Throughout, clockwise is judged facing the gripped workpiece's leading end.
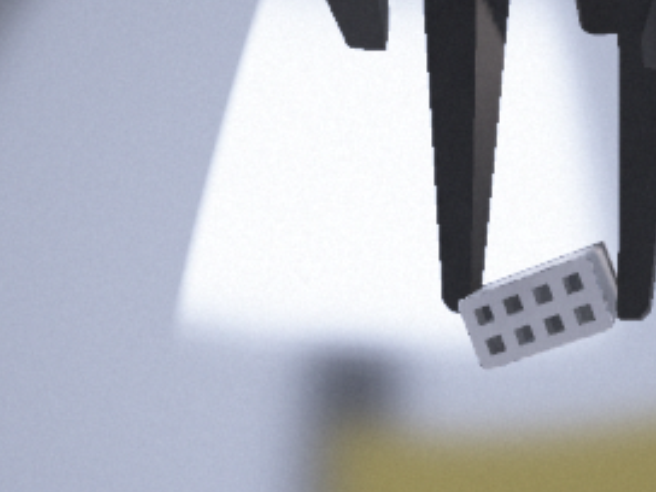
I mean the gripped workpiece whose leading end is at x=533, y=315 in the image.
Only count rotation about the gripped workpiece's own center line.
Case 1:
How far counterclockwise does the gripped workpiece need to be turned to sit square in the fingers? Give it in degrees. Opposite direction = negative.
-21
